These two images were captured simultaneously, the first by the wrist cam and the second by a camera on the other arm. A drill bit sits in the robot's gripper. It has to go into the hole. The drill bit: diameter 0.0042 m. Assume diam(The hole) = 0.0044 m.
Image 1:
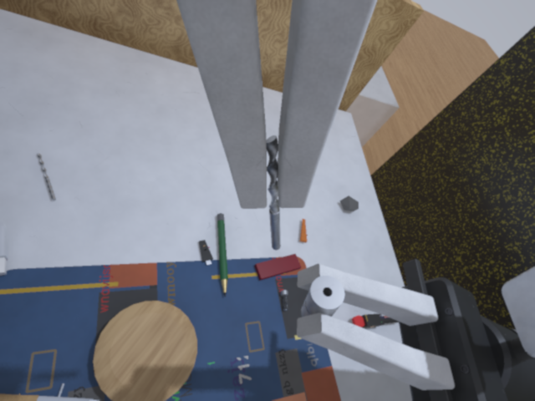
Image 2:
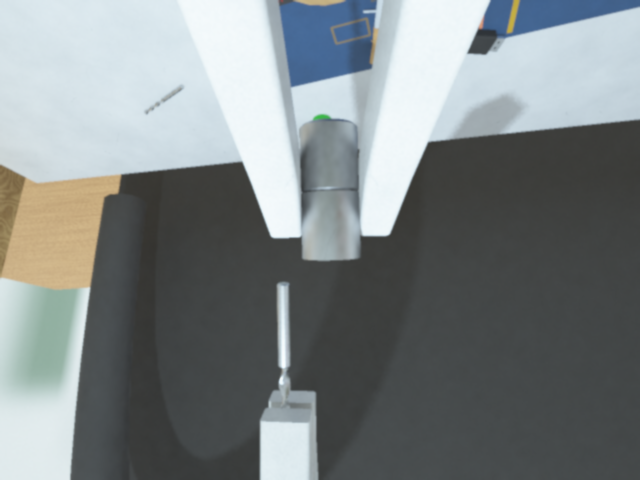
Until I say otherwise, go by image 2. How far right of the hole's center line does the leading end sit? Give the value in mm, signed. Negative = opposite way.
-14.9
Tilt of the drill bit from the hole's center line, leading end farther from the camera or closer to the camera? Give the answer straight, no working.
closer
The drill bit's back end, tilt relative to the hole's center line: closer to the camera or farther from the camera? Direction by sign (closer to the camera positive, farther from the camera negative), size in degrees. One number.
-5
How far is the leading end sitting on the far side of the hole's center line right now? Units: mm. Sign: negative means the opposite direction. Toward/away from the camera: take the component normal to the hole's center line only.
26.0
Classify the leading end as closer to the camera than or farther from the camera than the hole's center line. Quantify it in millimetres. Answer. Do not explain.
26.0 mm farther
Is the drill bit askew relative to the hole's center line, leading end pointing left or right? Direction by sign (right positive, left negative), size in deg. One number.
1
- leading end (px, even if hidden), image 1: (276, 246)
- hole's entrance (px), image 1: (327, 291)
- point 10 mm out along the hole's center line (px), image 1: (332, 284)
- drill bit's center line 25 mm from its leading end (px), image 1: (274, 216)
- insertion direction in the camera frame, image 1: [-0.04, 0.58, 0.82]
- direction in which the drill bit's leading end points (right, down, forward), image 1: [0.05, 0.60, 0.80]
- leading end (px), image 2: (283, 283)
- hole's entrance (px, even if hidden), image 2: (331, 257)
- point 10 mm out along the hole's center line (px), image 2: (332, 293)
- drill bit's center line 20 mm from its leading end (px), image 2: (284, 339)
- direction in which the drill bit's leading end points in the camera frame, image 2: [0.00, -0.99, -0.12]
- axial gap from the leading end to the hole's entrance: 10.5 mm
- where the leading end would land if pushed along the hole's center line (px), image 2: (282, 252)
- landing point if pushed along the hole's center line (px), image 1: (274, 256)
